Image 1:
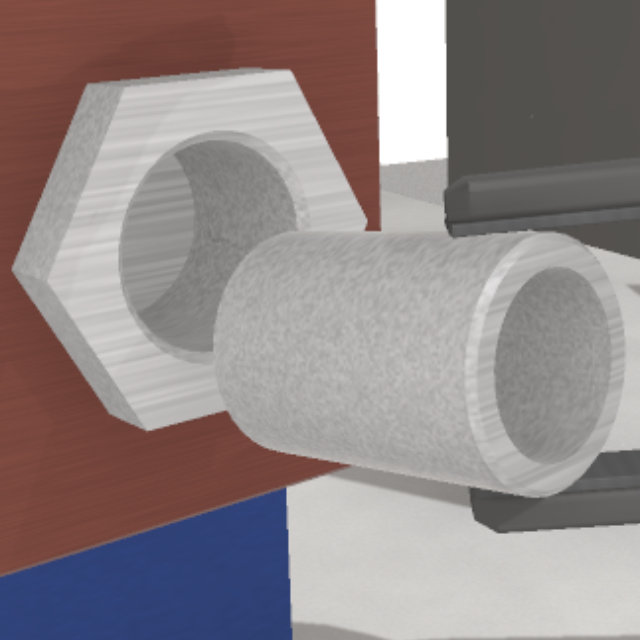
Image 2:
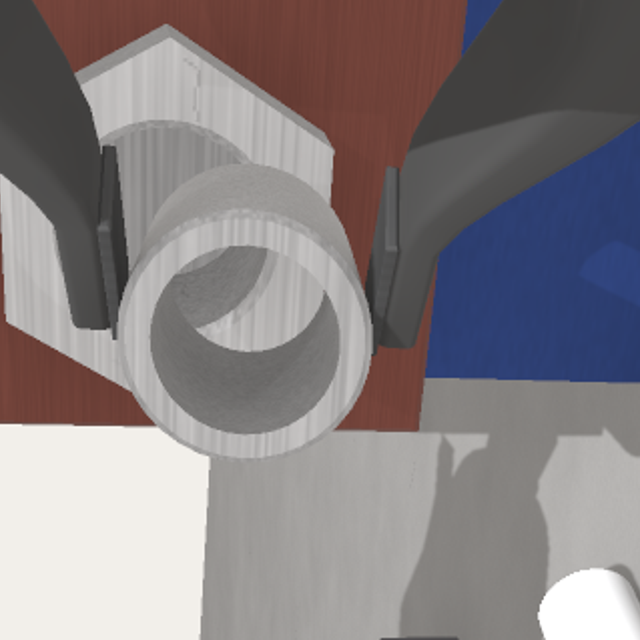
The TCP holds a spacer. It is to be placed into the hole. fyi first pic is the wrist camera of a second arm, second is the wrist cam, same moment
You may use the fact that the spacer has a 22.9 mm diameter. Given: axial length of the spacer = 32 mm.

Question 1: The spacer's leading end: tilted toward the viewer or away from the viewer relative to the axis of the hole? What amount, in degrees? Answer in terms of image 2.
8 degrees away
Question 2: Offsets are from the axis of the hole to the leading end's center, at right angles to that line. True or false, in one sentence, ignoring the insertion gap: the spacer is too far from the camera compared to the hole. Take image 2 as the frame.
True, it is too far from the camera.
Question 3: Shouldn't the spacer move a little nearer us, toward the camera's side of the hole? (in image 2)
Yes
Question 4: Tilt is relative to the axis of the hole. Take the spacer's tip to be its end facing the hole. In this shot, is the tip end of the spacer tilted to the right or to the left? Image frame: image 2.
It's tilted to the right.
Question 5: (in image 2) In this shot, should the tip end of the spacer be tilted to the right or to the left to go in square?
It should be tilted to the left.
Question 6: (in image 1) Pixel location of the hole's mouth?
(219, 248)
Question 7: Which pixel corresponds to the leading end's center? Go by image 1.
(296, 341)
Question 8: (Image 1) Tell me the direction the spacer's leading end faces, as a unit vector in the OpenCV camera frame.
[-0.65, -0.04, 0.76]
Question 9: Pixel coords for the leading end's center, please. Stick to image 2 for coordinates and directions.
(248, 273)
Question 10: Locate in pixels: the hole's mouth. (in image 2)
(167, 236)
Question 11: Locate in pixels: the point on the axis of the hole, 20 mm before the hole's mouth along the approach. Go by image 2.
(176, 294)
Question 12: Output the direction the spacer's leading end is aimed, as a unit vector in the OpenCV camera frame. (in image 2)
[-0.08, -0.45, 0.89]
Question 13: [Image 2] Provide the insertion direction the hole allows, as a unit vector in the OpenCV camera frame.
[-0.17, -0.55, 0.81]
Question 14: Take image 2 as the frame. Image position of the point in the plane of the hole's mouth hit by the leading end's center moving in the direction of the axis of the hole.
(238, 238)
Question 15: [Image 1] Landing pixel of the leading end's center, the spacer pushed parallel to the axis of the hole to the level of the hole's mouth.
(224, 319)
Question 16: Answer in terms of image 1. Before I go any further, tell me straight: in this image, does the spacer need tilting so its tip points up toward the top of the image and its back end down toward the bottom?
Yes
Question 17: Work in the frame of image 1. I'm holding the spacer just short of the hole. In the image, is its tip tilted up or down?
Down
